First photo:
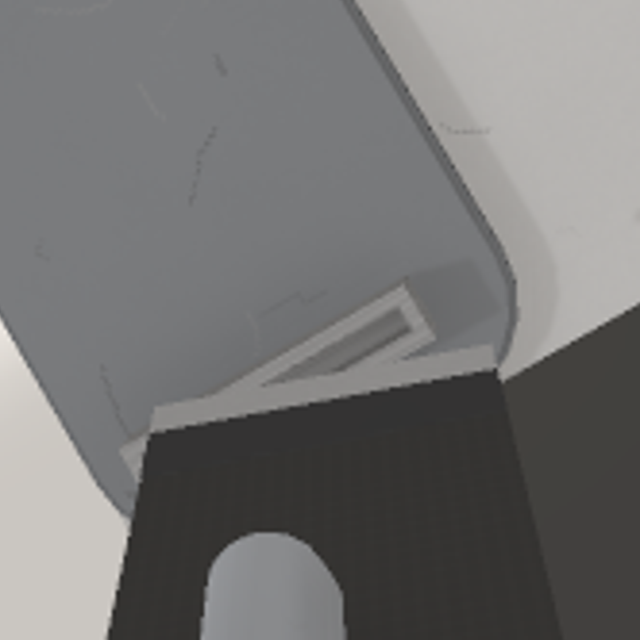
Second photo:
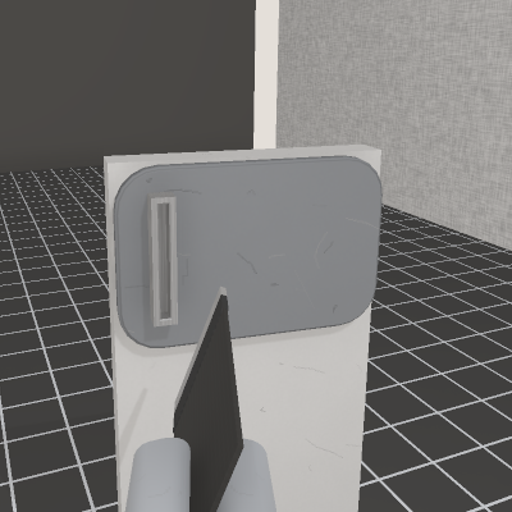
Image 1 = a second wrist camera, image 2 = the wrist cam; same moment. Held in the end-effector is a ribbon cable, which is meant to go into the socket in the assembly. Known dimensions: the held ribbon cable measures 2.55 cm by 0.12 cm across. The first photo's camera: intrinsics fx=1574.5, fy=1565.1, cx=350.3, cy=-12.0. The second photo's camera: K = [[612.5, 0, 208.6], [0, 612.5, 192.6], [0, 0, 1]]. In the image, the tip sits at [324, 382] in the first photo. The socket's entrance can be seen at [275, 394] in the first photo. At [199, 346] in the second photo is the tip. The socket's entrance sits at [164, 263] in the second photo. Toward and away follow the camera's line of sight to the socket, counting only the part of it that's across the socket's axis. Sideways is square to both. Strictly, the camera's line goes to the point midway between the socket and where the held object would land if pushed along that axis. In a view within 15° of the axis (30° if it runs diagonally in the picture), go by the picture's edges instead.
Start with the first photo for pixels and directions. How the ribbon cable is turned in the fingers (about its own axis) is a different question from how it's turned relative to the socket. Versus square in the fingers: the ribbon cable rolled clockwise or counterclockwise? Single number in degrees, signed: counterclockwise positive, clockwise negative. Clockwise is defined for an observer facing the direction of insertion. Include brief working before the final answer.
Across its tip, its midline runs from [156, 413] to [492, 350]
Square in the fingers, that would run from [179, 464] to [471, 298]
So it's rolled about 20° clockwise
Answer: -20
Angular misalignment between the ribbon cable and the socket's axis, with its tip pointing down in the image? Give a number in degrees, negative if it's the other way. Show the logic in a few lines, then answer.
Tip at [324, 382]
20 mm back along its center line: [324, 530]
If it were straight, that would be at [288, 463]
The difference has a component of 69.0 px down in the image
At about 16.04 px/mm, that's 69.0 / 16.04 = 4.3 mm
Its tail end leans asin(4.3 / 20) = 12° that way, so its tip points up in the image
Answer: -12
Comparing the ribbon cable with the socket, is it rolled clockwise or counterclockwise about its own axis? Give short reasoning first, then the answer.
Across its tip, its midline runs from [156, 413] to [492, 350]
Matched to the socket, that would run from [179, 464] to [471, 298]
So it's rolled about 20° clockwise
Answer: clockwise
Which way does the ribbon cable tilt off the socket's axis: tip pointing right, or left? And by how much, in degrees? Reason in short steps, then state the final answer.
Tip at [324, 382]
20 mm back along its center line: [324, 530]
If it were straight, that would be at [288, 463]
The difference has a component of 35.4 px right
At about 16.04 px/mm, that's 35.4 / 16.04 = 2.2 mm
Its tail end leans asin(2.2 / 20) = 6° that way, so its tip points left
Answer: 6° left
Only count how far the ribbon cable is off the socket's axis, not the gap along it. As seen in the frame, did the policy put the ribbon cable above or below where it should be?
Above
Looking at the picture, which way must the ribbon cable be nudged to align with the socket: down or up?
Down
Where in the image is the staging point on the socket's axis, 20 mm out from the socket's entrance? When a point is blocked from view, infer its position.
[238, 462]
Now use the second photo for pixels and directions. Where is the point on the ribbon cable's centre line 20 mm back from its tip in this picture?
[200, 404]
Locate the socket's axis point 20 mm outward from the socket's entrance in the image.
[185, 298]
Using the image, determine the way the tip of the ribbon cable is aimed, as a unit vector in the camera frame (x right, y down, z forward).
[-0.02, -0.22, 0.98]
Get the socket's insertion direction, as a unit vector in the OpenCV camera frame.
[-0.26, -0.22, 0.94]
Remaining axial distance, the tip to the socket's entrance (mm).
22.0 mm
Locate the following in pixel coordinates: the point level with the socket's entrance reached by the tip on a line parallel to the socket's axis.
[175, 301]
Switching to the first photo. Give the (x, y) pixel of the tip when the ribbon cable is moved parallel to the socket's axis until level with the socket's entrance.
[351, 319]
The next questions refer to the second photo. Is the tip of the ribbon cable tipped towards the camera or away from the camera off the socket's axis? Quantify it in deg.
7° away
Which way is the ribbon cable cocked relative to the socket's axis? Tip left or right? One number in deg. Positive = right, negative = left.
12
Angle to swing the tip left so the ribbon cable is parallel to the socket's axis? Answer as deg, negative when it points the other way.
12
